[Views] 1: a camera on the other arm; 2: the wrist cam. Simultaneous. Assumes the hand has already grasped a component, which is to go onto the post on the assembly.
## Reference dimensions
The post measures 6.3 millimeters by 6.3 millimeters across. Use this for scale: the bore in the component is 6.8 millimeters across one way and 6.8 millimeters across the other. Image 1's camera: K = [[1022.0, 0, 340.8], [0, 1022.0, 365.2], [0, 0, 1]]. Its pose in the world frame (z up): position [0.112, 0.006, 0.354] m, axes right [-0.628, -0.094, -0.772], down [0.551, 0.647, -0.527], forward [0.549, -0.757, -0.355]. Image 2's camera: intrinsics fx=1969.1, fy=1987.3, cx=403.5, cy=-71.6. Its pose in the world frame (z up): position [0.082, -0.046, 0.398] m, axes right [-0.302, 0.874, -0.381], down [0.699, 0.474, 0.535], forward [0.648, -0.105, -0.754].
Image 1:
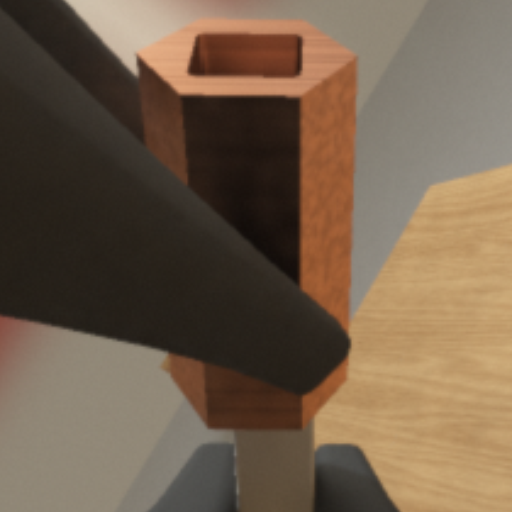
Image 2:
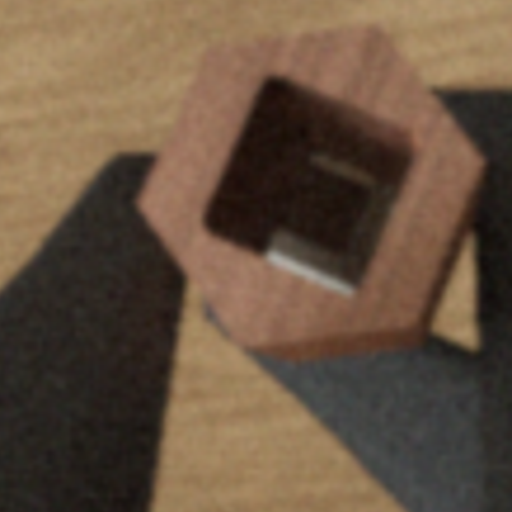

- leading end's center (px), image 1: (259, 381)
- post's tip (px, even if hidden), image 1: (273, 370)
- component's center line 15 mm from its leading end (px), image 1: (252, 210)
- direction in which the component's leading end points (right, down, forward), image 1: [-0.02, 0.78, 0.63]
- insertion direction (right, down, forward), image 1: [-0.02, 0.78, 0.63]
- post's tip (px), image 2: (324, 207)
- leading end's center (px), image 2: (345, 238)
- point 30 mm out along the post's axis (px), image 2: (273, 129)
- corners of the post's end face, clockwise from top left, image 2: (298, 141), (390, 180), (350, 274), (258, 234)
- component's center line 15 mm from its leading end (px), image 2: (327, 209)
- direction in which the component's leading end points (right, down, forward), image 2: [0.02, 0.23, 0.97]
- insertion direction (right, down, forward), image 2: [0.02, 0.23, 0.97]
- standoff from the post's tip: 0.3 mm
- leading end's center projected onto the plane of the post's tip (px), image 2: (345, 238)
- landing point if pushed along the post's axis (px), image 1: (259, 384)
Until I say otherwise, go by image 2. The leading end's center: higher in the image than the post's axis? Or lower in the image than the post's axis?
lower
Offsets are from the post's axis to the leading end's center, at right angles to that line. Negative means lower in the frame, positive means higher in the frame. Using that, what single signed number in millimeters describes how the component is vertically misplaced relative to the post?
-1.6 mm
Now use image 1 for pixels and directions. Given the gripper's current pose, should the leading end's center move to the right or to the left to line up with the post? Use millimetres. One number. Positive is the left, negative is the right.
-1.1
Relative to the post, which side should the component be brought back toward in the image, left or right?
Right
